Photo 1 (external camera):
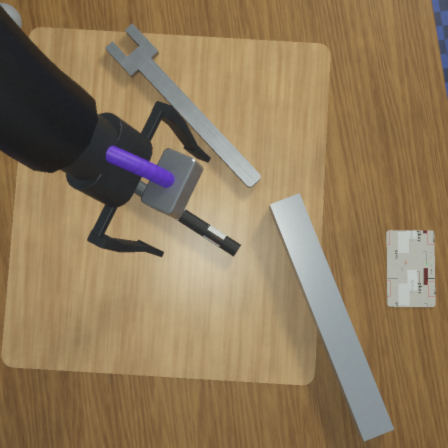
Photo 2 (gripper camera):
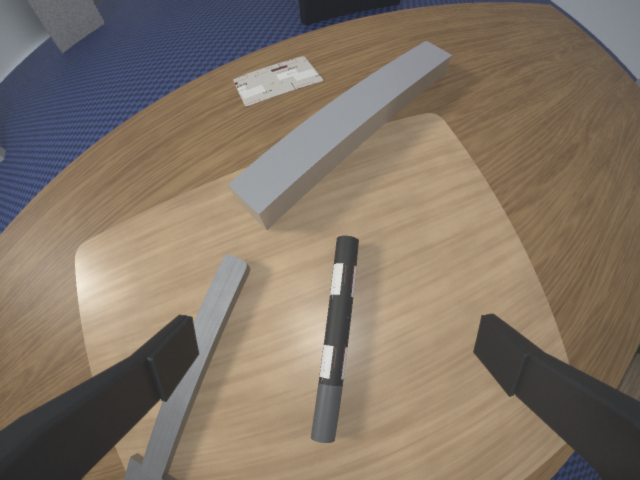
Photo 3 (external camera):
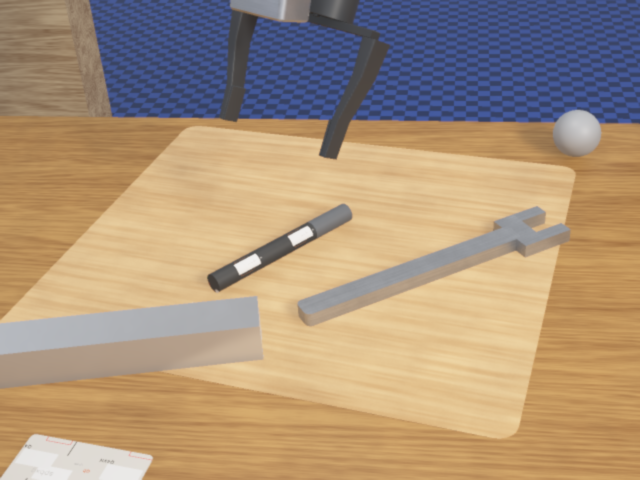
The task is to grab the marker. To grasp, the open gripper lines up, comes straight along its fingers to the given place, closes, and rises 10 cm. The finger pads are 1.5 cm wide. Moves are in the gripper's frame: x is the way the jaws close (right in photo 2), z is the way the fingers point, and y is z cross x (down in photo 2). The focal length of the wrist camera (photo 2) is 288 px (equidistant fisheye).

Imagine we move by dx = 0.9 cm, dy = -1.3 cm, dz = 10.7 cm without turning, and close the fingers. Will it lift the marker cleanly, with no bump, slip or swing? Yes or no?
No
